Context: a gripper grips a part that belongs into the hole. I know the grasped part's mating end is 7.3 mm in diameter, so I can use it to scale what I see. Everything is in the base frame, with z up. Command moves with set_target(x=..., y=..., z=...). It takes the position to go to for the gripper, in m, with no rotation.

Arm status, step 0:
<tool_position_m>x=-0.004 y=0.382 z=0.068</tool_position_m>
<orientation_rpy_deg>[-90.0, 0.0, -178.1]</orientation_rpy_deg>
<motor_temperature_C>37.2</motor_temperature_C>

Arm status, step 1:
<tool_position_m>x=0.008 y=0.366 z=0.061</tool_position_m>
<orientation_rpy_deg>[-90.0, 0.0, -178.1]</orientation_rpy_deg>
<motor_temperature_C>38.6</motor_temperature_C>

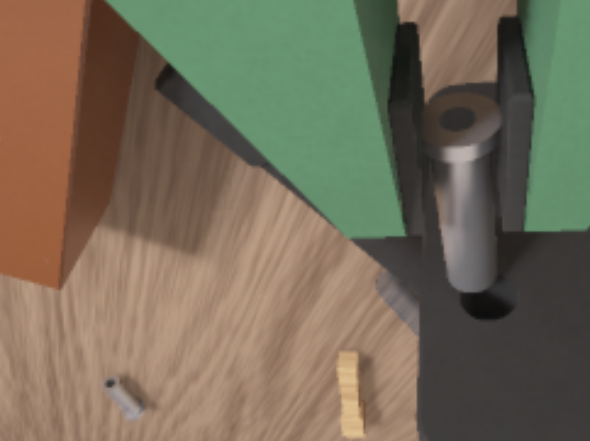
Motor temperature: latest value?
38.6 C

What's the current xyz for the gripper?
x=0.008 y=0.366 z=0.061
